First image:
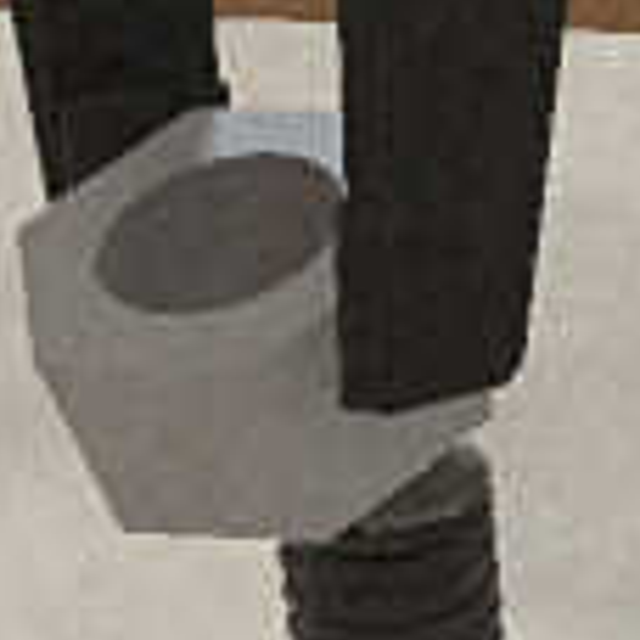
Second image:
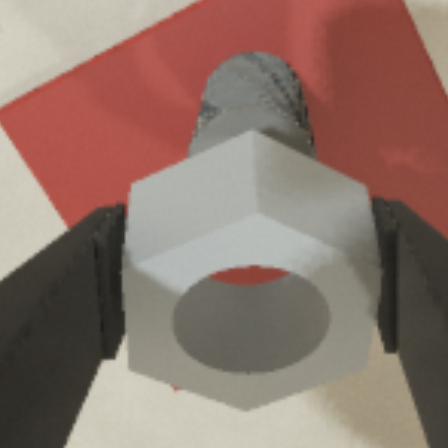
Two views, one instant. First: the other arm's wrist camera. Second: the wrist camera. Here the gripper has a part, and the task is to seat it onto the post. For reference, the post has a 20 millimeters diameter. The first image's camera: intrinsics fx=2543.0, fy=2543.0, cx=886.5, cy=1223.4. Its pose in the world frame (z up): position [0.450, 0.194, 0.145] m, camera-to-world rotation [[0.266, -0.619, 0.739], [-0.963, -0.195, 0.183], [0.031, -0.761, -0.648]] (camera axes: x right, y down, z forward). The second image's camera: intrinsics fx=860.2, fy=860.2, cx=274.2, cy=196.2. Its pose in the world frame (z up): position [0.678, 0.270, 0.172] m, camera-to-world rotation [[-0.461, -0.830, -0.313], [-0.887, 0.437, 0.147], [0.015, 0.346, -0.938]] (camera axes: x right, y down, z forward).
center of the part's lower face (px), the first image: [296, 408]
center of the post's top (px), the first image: [379, 466]
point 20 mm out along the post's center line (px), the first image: [355, 233]
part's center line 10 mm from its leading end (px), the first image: [252, 307]
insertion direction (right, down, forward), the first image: [-0.03, 0.76, 0.65]
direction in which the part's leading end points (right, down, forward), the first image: [0.16, 0.55, 0.82]
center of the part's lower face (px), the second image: [247, 234]
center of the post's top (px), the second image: [252, 170]
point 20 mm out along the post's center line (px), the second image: [250, 220]
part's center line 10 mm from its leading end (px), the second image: [249, 284]
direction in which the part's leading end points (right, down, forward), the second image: [-0.05, -0.63, 0.77]
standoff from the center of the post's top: 7 mm
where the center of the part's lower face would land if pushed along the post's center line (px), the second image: [248, 216]
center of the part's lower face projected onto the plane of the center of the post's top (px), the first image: [306, 488]

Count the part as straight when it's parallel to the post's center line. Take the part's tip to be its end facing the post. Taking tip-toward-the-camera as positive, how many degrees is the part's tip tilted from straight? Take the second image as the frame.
19 degrees

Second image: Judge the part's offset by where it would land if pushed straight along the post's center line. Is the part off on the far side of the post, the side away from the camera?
Yes

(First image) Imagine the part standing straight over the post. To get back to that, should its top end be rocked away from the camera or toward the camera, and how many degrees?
Away from the camera, 13 degrees.

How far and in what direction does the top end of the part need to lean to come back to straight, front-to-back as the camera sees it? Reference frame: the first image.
13° away from the camera
